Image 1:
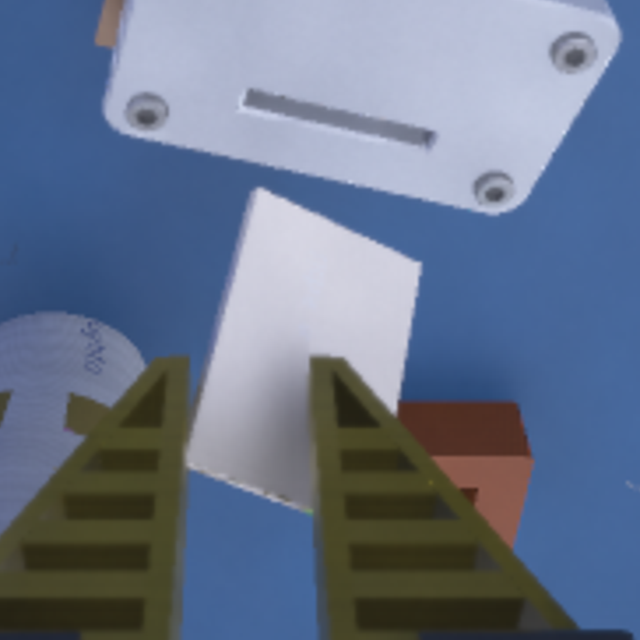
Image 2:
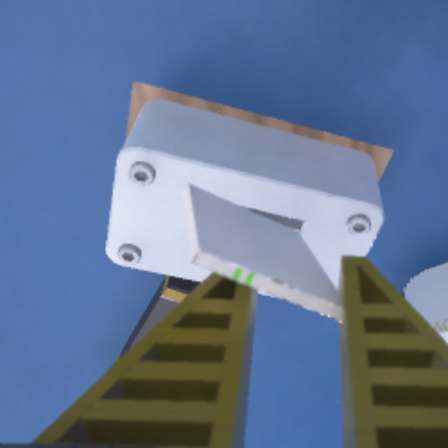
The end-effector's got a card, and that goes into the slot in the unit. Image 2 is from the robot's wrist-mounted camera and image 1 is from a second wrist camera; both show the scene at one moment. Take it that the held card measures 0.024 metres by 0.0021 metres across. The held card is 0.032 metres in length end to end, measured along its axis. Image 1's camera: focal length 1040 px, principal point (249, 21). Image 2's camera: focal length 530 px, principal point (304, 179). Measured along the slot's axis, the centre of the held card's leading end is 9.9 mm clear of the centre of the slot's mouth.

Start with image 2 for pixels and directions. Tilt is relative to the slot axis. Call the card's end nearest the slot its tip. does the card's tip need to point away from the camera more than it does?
no
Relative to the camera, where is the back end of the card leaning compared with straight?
Toward the camera
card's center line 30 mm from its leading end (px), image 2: (273, 282)
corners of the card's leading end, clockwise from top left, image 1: (251, 191), (259, 186), (421, 262), (411, 266)
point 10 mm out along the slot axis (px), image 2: (243, 246)
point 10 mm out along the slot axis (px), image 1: (343, 177)
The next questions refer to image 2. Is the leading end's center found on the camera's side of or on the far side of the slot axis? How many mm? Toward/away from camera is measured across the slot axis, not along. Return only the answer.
camera's side, 8.6 mm
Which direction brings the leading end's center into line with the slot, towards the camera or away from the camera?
away
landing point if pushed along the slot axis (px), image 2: (247, 182)
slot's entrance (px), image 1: (338, 121)
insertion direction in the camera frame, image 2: [0.00, -0.59, 0.81]
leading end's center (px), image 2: (243, 213)
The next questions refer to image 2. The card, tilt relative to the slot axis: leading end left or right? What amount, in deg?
left, 11°
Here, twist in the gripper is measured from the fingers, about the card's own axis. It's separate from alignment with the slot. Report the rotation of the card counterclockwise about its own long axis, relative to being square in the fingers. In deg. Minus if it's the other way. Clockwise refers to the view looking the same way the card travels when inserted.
-28
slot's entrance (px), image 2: (247, 214)
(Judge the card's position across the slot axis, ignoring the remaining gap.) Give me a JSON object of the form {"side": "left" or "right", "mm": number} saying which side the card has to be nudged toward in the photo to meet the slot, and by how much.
{"side": "right", "mm": 1.0}
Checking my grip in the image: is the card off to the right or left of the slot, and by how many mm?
Left, 1.0 mm
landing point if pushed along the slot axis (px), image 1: (333, 171)
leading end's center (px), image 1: (337, 227)
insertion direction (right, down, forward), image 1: [0.02, -0.58, 0.81]
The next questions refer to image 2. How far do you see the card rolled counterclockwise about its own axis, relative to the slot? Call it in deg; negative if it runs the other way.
-15
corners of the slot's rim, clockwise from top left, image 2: (192, 196), (304, 222), (300, 232), (190, 206)
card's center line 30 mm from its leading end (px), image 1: (282, 480)
